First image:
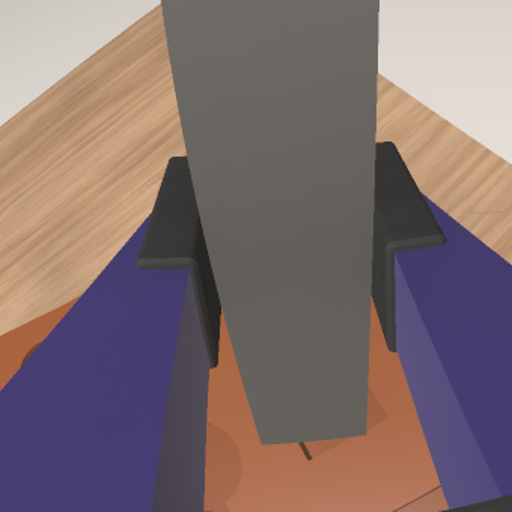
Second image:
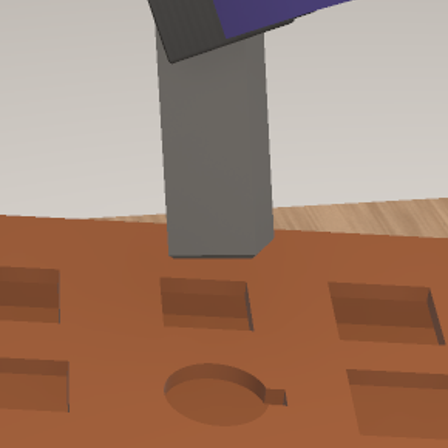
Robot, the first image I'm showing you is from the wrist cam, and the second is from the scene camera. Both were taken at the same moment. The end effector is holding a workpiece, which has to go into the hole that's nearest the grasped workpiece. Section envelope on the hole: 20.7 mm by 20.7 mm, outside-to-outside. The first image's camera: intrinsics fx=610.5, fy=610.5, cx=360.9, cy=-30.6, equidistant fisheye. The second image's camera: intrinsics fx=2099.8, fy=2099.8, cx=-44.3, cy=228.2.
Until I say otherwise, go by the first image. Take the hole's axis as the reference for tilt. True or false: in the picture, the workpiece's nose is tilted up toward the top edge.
False

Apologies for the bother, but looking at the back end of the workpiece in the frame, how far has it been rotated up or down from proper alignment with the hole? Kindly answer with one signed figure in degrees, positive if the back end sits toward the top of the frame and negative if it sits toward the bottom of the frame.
+17°

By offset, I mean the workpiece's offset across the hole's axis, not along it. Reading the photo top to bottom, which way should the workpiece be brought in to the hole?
Toward the top

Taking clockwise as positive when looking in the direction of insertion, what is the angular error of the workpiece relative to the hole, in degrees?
18°

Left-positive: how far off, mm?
-1.0 mm

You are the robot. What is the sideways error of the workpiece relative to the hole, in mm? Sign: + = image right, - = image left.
+1.0 mm

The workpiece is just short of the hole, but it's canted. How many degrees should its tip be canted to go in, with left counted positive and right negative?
-15°

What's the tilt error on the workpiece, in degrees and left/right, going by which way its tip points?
15° left

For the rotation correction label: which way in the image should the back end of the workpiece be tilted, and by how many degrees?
Left, 15°
